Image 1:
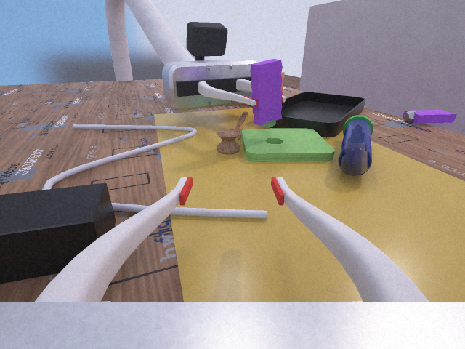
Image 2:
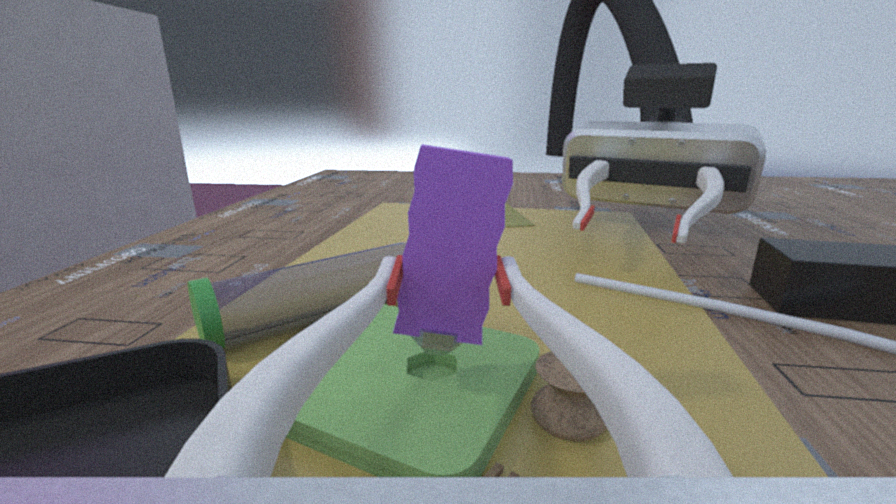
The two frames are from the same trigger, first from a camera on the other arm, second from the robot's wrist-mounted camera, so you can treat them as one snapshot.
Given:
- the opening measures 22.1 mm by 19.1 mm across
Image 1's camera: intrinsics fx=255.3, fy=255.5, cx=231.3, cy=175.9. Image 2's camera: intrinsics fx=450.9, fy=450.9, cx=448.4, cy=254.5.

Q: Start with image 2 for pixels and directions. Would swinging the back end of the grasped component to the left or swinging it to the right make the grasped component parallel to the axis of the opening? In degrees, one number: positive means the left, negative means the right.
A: +9
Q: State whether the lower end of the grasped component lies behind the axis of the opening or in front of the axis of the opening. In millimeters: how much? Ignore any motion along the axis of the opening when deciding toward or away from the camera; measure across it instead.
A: in front, 11.8 mm
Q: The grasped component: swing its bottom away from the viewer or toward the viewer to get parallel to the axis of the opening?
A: away
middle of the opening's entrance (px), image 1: (274, 140)
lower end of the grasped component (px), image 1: (267, 125)
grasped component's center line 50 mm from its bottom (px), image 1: (266, 79)
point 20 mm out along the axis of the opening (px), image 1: (275, 123)
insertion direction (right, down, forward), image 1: [0.00, 0.89, 0.46]
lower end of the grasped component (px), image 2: (435, 348)
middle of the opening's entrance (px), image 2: (431, 364)
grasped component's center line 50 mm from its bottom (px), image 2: (457, 206)
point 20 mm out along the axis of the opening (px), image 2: (431, 317)
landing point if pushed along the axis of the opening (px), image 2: (436, 383)
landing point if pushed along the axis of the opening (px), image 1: (266, 138)
